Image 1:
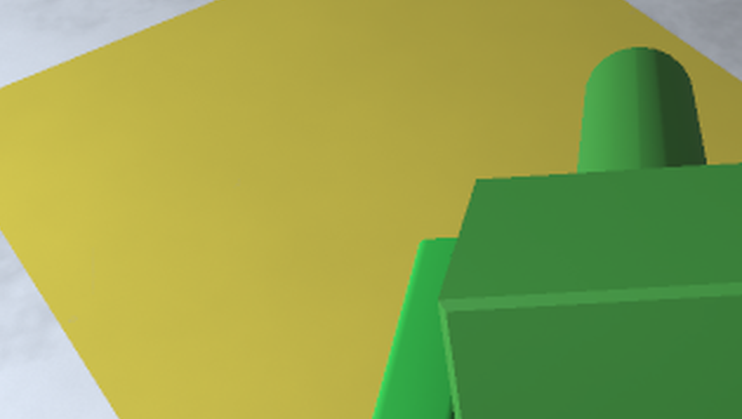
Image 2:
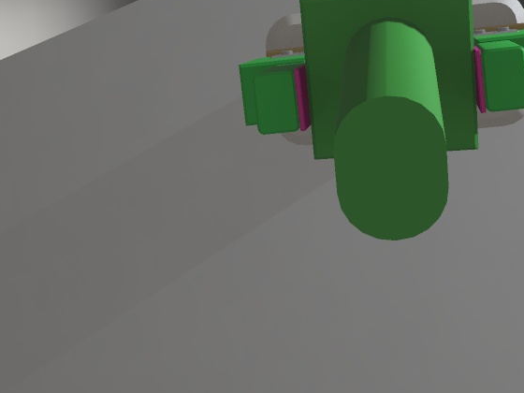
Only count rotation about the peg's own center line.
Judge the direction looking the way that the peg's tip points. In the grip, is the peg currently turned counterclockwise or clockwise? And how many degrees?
2 deg counterclockwise
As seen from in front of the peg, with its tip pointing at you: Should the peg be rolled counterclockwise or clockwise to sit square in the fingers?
counterclockwise
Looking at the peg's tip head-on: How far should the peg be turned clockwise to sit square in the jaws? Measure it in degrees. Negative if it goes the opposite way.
-2
